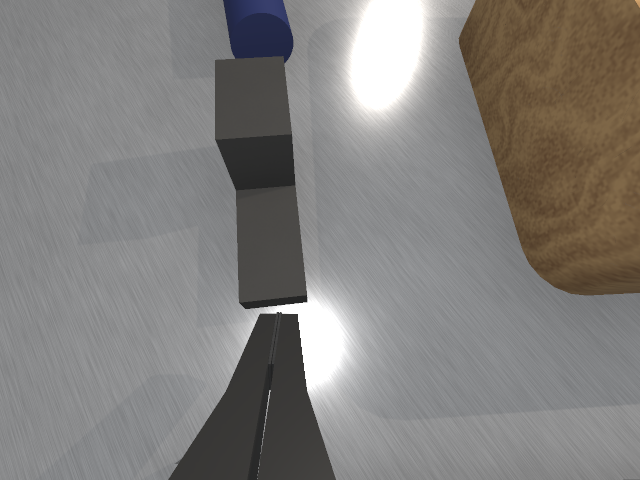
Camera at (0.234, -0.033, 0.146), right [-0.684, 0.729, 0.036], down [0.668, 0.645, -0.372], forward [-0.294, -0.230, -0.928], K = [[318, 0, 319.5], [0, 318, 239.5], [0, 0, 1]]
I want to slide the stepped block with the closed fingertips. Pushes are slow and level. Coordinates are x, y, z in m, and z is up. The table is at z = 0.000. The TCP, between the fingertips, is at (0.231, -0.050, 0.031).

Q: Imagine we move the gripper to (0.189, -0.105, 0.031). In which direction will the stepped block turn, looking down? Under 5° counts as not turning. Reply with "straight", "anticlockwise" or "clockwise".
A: straight

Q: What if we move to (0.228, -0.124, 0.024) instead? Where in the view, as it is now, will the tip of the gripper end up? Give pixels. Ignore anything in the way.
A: (163, 198)
